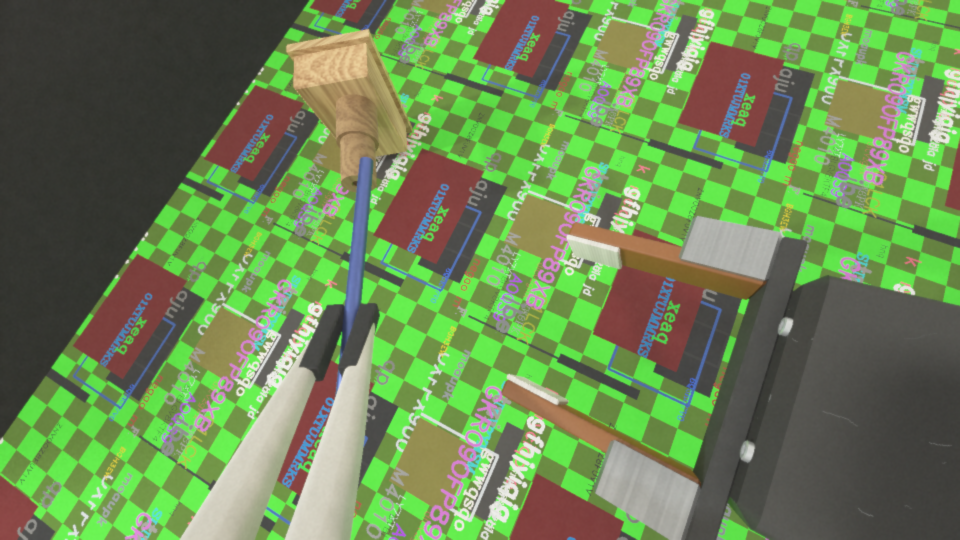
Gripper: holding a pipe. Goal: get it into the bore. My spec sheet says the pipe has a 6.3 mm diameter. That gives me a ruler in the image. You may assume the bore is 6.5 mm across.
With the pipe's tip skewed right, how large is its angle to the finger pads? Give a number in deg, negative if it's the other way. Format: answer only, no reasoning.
0
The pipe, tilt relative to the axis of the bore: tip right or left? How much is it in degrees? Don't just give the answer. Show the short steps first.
Tip at [366, 161]
50 mm back along its center line: [357, 261]
If it were straight, that would be at [370, 263]
The difference has a component of 13.3 px left
At about 2.48 px/mm, that's 13.3 / 2.48 = 5.4 mm
Its tail end leans asin(5.4 / 50) = 6° that way, so its tip points right
Answer: right, 6 degrees
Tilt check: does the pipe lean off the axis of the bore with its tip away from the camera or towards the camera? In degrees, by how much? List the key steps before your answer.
If it were straight, the pipe would be seen about 57° from end-on
It's seen about 55° from end-on
Its tail end leans 57 - 55 = 2° towards the camera, so its tip points away from the camera
Answer: away, 2 degrees
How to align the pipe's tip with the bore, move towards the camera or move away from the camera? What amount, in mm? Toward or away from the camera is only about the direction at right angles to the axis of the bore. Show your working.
Tip at [366, 161], bore at [359, 184]
Gap along the axis ≈ 2.4 mm
Pushed straight in, it lands at [366, 156]
Its miss has a component of 28.0 px towards the camera
Scale that way ≈ 1.08 px/mm
Offset = 28.0 / 1.08 = 25.9 mm
Answer: away, 25.9 mm
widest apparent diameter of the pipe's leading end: 14 px
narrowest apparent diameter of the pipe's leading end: 8 px
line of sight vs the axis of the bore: 60 degrees
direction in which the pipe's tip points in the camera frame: [-0.03, -0.94, 0.33]
